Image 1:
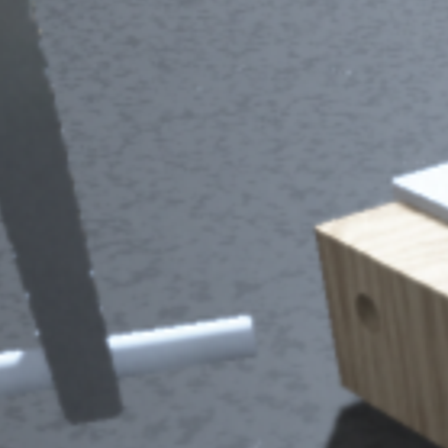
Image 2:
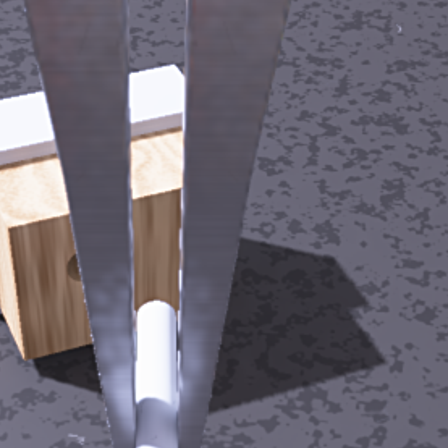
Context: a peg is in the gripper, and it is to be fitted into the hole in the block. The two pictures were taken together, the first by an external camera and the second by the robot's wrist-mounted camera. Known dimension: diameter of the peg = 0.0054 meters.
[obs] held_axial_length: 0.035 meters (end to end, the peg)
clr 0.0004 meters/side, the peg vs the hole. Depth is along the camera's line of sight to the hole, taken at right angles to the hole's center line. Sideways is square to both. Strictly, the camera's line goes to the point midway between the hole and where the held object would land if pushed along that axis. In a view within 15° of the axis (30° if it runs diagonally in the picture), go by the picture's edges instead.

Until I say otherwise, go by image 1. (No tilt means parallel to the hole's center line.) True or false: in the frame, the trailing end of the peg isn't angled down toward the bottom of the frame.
True
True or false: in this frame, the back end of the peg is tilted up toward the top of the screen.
True
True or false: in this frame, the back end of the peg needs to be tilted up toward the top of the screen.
False
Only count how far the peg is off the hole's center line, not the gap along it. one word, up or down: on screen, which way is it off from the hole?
up
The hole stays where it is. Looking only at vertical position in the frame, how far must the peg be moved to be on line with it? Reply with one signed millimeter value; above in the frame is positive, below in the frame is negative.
-2.3 mm
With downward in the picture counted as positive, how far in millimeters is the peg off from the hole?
-2.3 mm
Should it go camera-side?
No.
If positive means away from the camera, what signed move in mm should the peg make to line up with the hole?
+5.6 mm
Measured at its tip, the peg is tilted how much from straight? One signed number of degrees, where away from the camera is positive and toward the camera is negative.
-19°
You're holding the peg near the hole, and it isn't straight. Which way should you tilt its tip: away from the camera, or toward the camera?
away
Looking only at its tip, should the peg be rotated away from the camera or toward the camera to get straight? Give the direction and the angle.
Away from the camera, 19°
